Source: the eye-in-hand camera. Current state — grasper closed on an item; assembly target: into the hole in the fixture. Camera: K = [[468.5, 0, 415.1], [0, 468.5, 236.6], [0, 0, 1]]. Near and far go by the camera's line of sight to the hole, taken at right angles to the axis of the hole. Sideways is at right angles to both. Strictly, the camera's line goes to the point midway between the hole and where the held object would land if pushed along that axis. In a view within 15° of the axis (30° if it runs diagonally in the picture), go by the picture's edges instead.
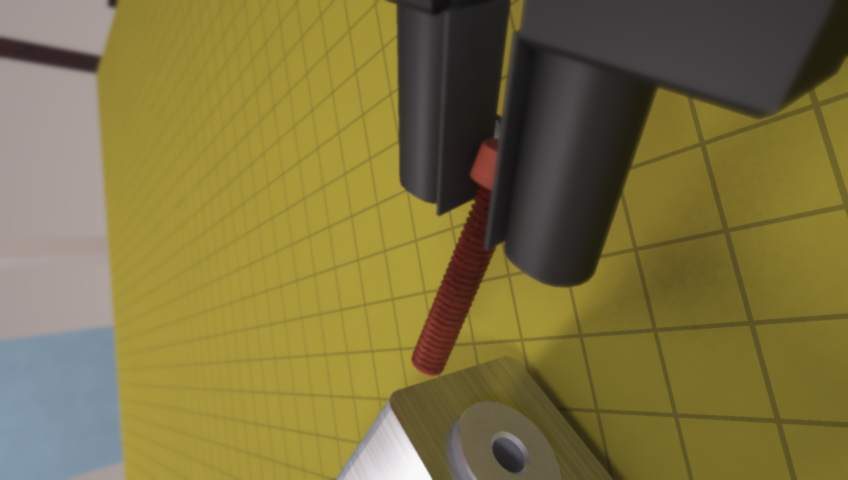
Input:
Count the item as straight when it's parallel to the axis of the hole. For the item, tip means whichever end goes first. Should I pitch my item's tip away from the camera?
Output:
Yes.

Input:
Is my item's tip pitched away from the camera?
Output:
No.

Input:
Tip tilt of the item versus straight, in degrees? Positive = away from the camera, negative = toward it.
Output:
-4°

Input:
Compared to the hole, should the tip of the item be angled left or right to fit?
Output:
Left.

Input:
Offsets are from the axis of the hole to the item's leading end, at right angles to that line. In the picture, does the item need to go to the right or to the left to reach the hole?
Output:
It needs to go to the right.

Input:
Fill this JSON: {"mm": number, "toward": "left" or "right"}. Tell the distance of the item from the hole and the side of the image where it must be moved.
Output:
{"mm": 19.6, "toward": "right"}
